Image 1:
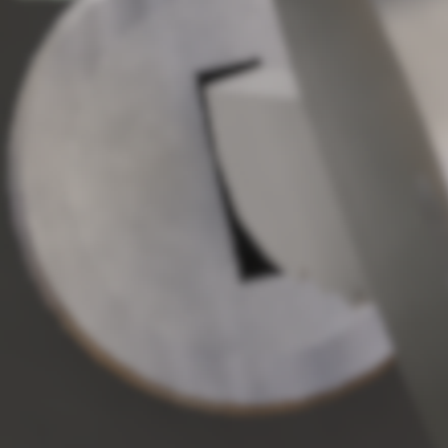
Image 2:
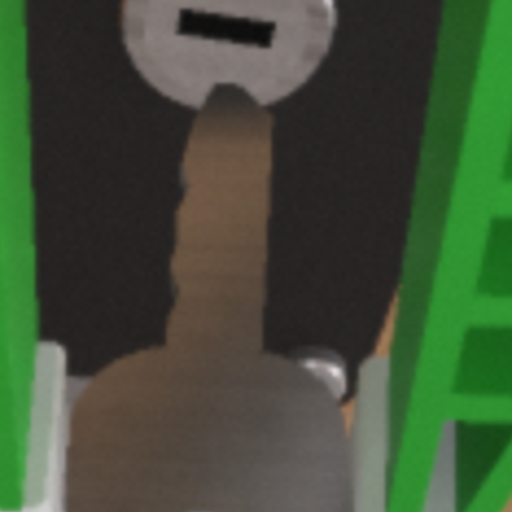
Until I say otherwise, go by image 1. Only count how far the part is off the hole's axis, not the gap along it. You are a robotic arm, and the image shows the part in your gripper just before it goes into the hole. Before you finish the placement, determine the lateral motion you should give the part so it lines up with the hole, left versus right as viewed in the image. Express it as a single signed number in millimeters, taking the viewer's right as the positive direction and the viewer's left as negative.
+1 mm
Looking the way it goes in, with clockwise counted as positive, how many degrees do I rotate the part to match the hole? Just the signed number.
+8
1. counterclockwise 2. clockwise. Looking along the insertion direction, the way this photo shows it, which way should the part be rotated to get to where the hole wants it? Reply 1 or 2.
2
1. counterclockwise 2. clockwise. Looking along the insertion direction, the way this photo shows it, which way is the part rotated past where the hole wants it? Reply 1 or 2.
1
